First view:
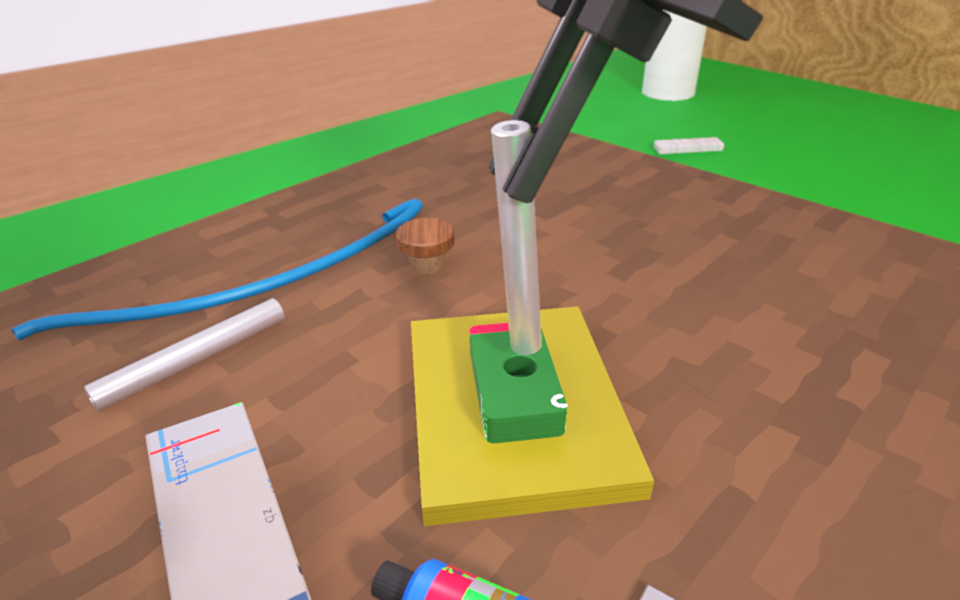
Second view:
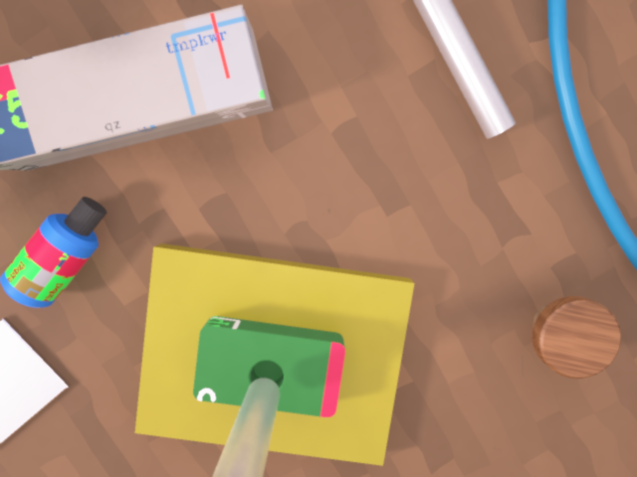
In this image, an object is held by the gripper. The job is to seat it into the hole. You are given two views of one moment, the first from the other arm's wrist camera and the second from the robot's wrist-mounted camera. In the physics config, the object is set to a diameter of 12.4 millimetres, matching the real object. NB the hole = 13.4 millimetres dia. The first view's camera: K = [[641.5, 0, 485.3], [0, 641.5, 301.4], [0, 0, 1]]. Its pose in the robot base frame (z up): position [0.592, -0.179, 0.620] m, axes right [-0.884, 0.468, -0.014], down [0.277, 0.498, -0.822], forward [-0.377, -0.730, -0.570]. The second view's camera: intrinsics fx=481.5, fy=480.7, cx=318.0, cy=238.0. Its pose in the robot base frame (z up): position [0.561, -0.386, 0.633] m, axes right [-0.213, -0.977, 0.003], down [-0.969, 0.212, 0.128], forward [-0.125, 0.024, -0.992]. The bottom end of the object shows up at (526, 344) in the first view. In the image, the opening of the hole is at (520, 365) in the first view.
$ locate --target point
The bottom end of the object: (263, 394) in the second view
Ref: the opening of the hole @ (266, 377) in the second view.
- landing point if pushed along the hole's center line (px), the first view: (525, 364)
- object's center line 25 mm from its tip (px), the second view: (254, 422)
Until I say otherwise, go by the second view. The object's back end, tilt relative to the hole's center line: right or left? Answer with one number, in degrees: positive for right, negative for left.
-1
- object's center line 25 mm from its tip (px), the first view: (522, 293)
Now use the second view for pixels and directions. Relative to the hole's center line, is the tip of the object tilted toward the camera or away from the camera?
away
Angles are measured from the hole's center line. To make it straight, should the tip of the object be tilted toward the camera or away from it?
The tip should be tilted 4° toward the camera.
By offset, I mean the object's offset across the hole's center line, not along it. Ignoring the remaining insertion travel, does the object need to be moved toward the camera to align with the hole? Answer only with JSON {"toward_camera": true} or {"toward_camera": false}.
{"toward_camera": true}
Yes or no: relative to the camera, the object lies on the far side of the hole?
Yes
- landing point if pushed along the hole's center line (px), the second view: (266, 382)
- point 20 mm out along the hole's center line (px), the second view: (260, 400)
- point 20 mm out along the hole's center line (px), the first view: (521, 325)
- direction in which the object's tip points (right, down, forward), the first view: [0.09, 0.80, 0.59]
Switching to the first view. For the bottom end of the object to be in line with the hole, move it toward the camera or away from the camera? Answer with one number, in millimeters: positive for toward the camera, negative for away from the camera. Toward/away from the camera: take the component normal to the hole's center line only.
0.6
